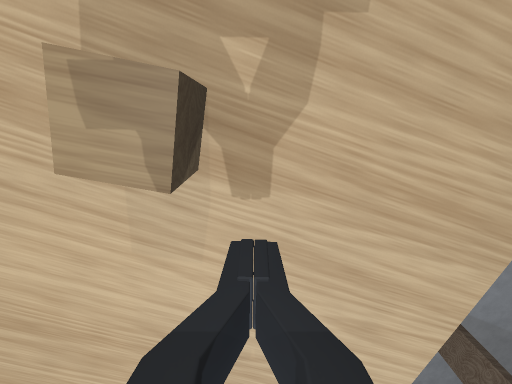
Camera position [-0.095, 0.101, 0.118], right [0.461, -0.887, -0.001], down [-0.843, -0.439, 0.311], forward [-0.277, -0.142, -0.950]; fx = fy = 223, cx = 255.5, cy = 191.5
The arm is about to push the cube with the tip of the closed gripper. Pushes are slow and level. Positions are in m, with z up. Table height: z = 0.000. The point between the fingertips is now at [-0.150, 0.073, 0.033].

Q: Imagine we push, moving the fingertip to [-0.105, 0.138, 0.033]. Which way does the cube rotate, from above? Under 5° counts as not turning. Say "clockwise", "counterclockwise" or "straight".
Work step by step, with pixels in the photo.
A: The push goes from [253, 263] to [148, 92].
In the photo, it goes mostly up.
The center of mass is at [142, 124]. Projected to the push's height, it's at [126, 125].
The push's line passes right of the center of mass.
Pushing up, right of the center of mass, turns it counterclockwise.
Answer: counterclockwise

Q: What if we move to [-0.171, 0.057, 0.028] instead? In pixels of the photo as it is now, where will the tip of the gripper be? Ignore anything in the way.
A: [263, 301]

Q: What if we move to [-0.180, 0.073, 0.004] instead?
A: [231, 272]

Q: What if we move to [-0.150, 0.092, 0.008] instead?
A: [222, 220]

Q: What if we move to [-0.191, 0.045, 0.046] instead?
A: [267, 371]

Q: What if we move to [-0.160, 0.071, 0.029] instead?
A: [248, 275]

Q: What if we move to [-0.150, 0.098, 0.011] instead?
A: [212, 219]
